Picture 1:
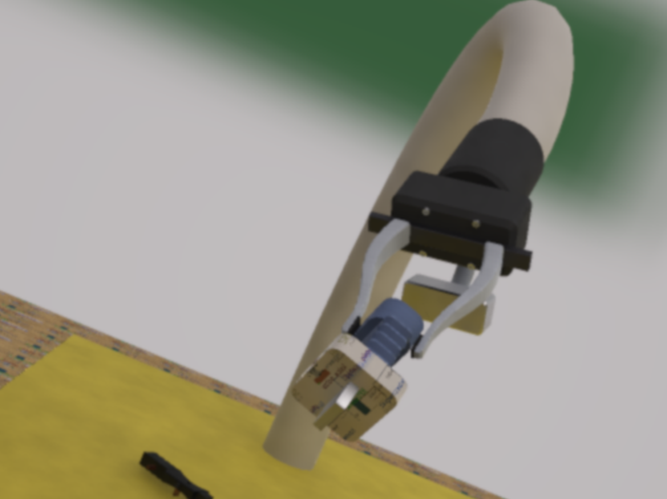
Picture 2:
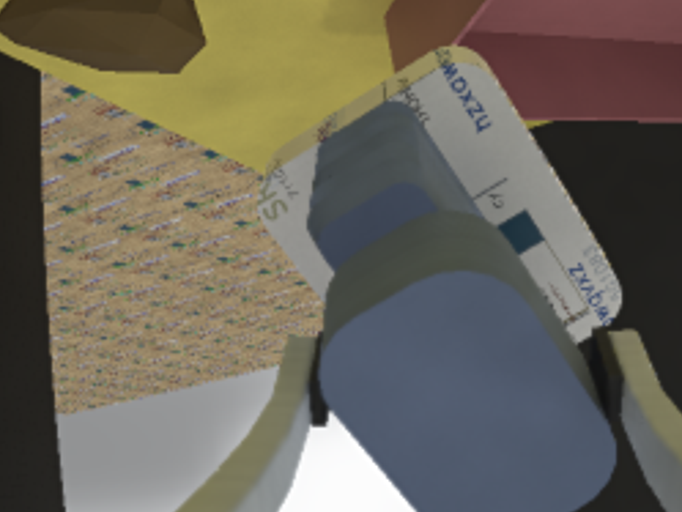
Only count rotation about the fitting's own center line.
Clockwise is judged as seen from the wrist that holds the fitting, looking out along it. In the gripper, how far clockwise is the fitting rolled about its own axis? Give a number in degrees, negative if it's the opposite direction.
-31
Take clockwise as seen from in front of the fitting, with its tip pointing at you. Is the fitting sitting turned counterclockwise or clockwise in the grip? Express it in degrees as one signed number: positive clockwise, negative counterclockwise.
31
